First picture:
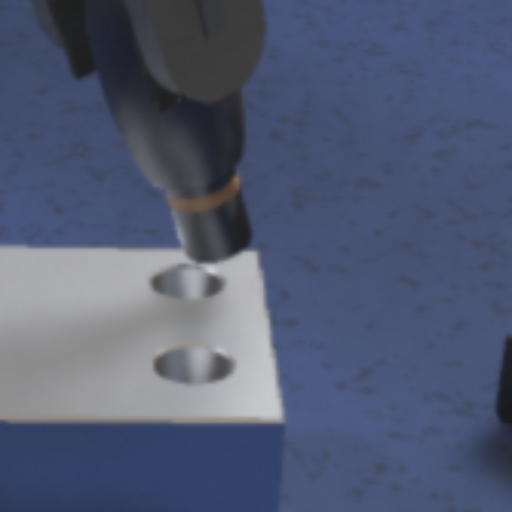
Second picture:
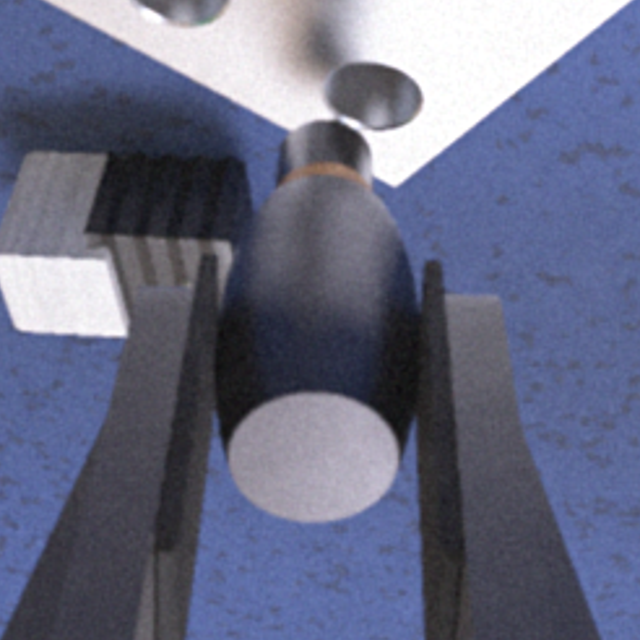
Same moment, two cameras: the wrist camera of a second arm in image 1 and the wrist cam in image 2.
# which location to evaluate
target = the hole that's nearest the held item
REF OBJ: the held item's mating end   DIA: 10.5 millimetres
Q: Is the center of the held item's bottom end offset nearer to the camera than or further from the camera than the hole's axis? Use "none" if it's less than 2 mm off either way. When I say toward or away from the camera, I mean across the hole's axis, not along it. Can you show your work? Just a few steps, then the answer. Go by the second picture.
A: The second picture: tip at (326, 156), hole at (373, 97)
The first picture: tip at (219, 245), hole at (187, 281)
Let g be the gap along the axis, d the offset away from the second picture's camera, and s the offset to the right in the second picture
s ≈ -4.3 mm
In the second picture it looks 7.0 mm out along the axis: 0.76 g + 0.65 d + 0.01 s = 7.0
In the first picture it looks 4.6 mm across the axis (right is positive): 0.85 d - 0.53 s = 4.6
Solving: g = 6.9 mm, d = 2.7 mm
=> Further
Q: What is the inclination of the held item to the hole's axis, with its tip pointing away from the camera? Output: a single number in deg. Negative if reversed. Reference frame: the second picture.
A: +17
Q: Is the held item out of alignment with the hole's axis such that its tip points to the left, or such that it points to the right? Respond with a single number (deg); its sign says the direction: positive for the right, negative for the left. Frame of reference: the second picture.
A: -4
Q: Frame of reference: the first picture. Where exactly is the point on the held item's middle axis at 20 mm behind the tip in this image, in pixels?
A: (183, 120)
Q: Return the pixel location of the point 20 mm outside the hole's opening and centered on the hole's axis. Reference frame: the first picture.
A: (190, 152)
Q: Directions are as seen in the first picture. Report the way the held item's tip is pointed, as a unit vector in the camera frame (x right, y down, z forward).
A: [0.24, 0.71, 0.66]
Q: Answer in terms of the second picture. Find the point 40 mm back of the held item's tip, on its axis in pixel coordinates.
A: (314, 430)
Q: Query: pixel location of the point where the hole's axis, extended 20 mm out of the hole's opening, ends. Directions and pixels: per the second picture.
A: (353, 246)
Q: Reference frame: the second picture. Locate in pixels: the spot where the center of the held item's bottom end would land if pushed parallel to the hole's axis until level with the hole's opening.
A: (333, 107)
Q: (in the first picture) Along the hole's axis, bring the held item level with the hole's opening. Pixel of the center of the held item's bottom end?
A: (217, 288)
